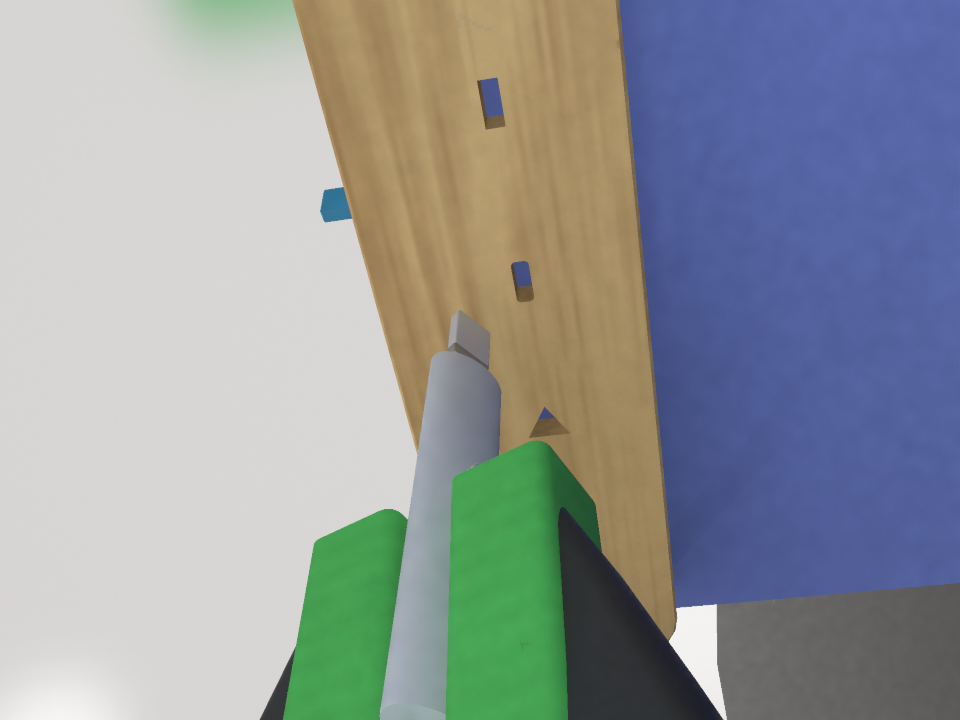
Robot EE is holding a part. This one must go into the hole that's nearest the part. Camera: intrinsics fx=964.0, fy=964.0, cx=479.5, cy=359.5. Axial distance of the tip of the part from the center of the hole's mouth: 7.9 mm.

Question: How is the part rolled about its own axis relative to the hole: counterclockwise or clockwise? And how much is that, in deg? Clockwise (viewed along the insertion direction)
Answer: 39° counterclockwise

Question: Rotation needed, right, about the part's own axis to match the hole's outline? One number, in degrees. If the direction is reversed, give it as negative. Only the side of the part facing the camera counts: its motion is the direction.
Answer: 39

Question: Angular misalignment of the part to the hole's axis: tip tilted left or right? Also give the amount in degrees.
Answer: 0°

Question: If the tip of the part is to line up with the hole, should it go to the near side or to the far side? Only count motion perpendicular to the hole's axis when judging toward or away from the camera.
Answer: Near side

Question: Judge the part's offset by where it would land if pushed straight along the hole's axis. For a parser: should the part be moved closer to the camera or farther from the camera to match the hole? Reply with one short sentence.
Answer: It should be moved closer to the camera.

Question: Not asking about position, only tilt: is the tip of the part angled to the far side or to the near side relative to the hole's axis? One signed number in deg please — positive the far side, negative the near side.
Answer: 0

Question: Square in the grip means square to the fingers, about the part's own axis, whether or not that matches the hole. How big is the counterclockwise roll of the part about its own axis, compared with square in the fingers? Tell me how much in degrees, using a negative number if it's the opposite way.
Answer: 17
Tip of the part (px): [471, 324]
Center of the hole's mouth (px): [522, 281]
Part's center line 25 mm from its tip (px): [458, 468]
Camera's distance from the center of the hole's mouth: 11.6 cm
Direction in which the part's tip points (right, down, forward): [0.04, -0.56, 0.83]
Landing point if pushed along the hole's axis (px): [474, 290]
